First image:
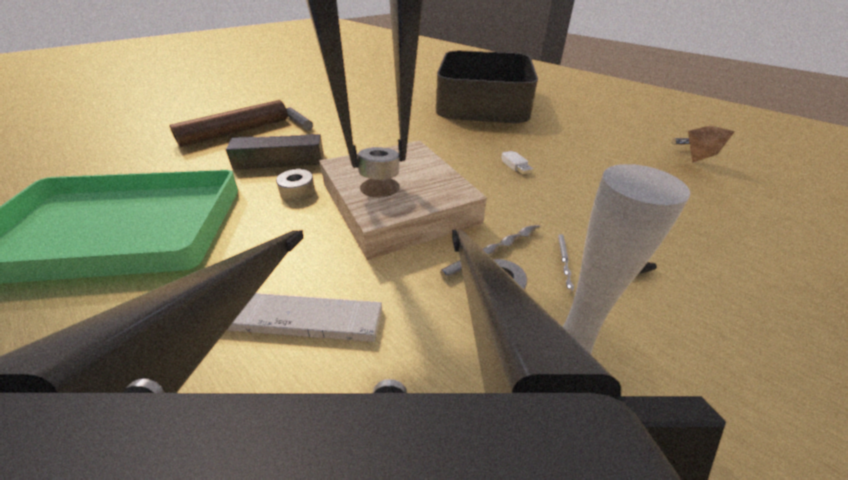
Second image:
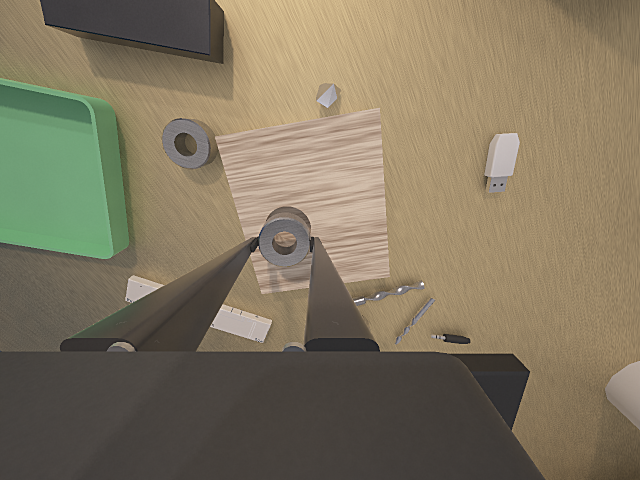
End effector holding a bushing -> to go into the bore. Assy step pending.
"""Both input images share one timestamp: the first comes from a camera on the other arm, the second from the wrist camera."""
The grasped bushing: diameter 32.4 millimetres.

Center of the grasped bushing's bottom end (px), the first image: (378, 171)
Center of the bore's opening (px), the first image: (380, 186)
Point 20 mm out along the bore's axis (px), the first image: (378, 164)
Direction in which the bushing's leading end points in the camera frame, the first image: [-0.07, 0.85, 0.52]
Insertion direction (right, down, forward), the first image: [-0.02, 0.79, 0.62]
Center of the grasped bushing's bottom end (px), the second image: (285, 236)
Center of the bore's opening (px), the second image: (288, 228)
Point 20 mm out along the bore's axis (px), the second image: (284, 239)
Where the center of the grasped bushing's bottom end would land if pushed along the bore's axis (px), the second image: (288, 228)
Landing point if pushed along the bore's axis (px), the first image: (379, 186)
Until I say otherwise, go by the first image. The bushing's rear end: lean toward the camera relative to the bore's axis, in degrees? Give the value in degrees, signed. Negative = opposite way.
-6.5
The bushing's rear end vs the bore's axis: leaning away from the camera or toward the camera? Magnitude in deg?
Away, 6.5°
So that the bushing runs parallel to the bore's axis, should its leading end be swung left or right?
Right
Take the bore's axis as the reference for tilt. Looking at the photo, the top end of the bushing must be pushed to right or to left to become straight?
left
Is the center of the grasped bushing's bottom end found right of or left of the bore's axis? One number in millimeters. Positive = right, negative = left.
0
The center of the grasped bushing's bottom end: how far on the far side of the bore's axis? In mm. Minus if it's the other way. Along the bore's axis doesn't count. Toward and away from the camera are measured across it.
0
